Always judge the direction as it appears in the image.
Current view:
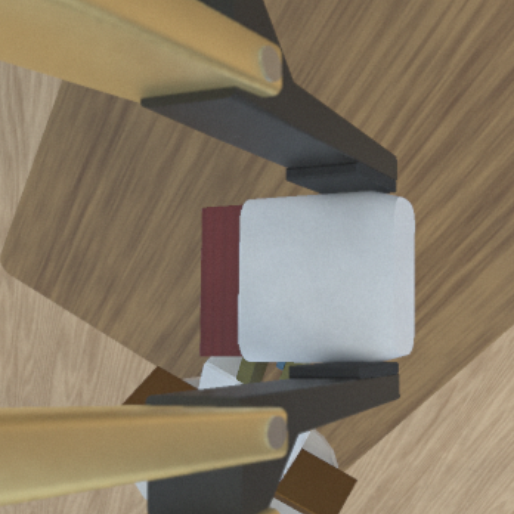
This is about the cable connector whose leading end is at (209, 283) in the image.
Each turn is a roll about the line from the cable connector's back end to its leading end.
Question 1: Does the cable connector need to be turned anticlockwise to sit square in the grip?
yes
